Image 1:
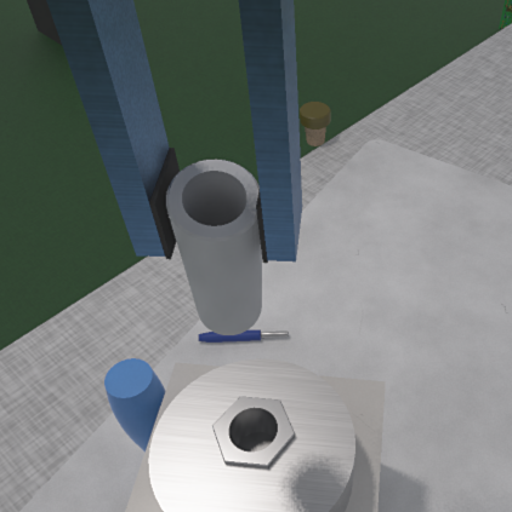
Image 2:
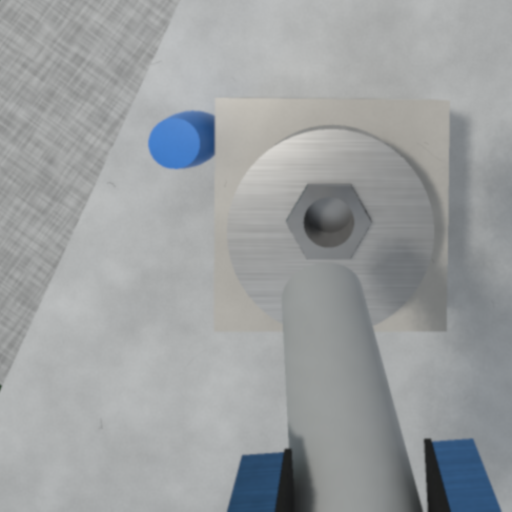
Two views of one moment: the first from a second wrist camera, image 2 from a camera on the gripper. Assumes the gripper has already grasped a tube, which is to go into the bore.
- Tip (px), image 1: [229, 304]
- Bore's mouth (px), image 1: [253, 429]
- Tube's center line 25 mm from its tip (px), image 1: [224, 269]
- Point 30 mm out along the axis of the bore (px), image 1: [244, 387]
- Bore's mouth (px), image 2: [328, 222]
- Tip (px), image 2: [322, 297]
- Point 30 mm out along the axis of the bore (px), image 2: [327, 247]
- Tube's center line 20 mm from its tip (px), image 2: [334, 369]
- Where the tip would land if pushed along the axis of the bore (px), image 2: [328, 218]
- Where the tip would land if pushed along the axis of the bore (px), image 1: [253, 426]
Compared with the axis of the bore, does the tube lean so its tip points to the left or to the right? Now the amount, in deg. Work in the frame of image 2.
8° left
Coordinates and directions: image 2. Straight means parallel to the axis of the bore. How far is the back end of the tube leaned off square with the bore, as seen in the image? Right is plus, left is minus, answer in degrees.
8°
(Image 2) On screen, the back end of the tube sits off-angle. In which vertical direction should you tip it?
Up
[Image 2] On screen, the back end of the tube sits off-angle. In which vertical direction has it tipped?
Down
